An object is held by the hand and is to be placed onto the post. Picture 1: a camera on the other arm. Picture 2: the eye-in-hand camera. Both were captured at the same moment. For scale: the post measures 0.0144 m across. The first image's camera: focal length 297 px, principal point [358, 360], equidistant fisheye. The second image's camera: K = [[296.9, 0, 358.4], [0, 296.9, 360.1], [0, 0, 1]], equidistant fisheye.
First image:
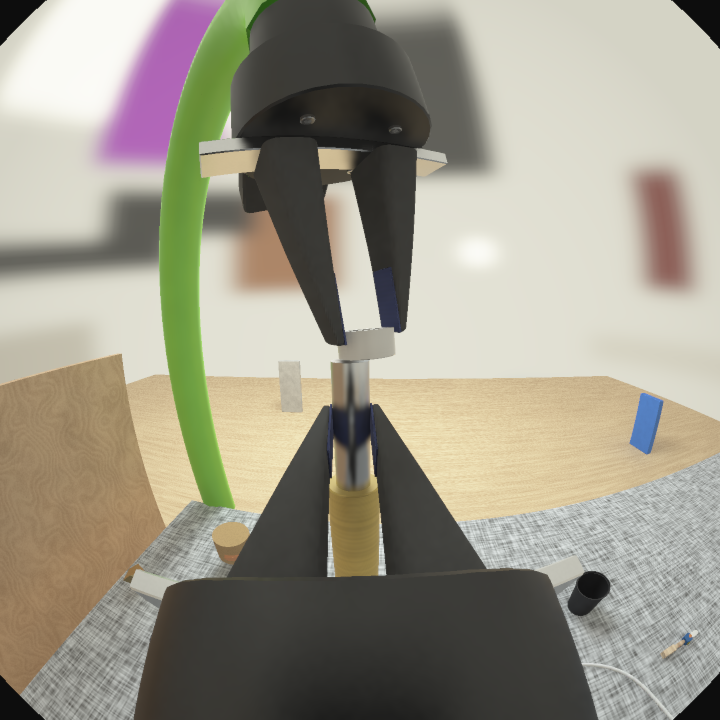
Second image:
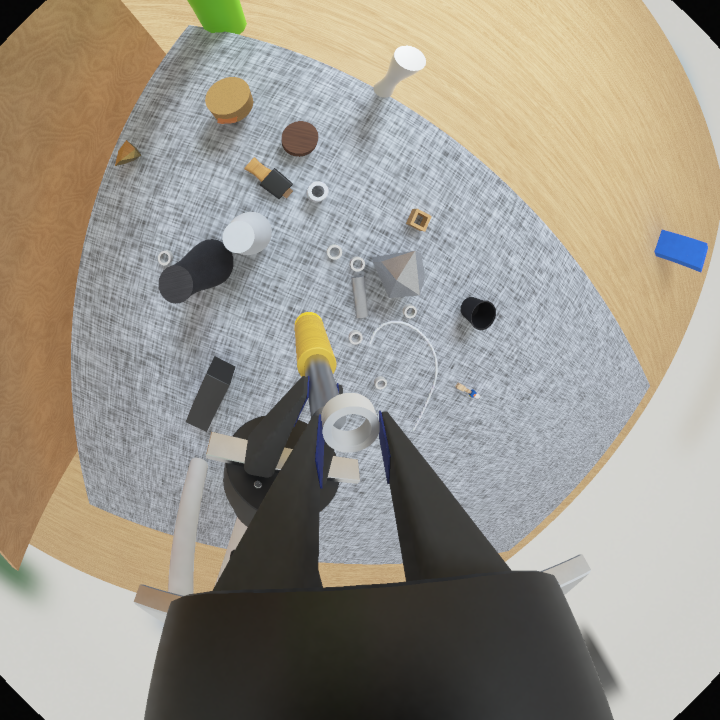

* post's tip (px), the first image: [349, 360]
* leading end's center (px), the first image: [367, 356]
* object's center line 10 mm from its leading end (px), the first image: [365, 330]
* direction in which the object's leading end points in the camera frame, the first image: [0.09, 0.99, 0.13]
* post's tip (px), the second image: [329, 419]
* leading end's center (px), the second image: [348, 415]
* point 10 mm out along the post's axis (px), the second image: [332, 435]
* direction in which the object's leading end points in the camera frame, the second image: [-0.16, -0.39, 0.91]
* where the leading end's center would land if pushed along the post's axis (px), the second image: [347, 414]
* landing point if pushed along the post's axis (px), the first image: [367, 358]
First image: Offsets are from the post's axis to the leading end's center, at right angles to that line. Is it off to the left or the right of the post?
right
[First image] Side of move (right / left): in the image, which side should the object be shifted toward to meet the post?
Left
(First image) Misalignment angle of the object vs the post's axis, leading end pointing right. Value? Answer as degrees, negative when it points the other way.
+4.0
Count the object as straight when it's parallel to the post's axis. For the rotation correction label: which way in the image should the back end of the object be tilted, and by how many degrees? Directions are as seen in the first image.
Right, 4.0°
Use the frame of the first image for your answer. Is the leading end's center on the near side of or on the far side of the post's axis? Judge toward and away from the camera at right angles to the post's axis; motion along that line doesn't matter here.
far side
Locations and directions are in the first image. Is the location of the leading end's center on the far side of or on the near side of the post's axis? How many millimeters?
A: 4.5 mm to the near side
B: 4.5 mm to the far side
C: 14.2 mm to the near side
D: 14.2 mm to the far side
B
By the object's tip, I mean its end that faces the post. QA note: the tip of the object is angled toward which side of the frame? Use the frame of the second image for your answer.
Right
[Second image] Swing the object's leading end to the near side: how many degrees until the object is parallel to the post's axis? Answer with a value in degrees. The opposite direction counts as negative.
+2.5
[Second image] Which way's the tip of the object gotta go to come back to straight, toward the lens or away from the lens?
Toward
